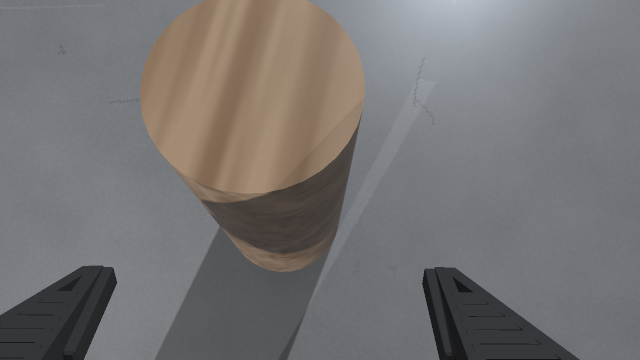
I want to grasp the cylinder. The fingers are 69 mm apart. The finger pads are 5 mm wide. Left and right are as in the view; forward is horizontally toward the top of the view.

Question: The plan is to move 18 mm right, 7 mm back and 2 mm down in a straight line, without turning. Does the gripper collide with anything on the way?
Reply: No.
